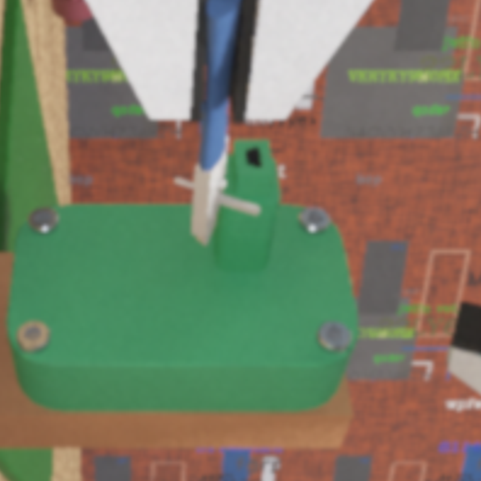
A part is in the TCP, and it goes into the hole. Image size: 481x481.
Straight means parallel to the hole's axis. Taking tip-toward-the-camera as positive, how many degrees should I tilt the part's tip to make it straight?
10 degrees
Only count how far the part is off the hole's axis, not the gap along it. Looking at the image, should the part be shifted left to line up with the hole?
No
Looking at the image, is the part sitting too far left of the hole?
Yes
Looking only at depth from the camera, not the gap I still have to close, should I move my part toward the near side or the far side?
Toward the far side.
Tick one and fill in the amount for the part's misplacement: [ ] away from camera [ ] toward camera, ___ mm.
Toward camera, 21.2 mm
